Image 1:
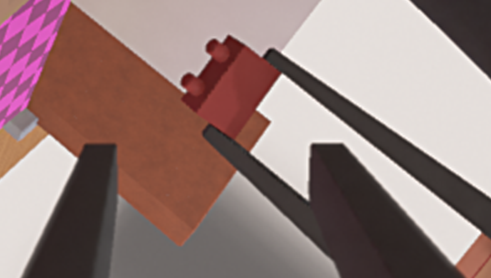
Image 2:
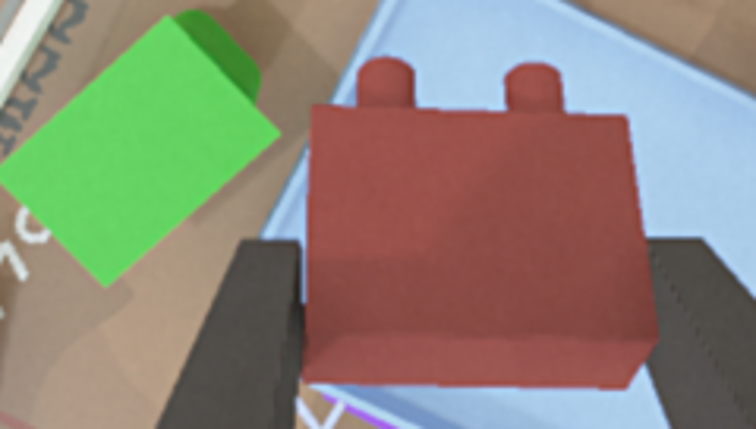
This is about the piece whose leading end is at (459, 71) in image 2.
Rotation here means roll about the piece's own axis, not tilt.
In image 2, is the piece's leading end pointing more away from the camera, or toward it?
away
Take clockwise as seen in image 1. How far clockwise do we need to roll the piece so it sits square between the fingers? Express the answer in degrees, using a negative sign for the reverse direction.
4.2
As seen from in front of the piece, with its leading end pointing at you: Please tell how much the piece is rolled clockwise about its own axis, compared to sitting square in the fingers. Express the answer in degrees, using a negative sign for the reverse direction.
-4.2
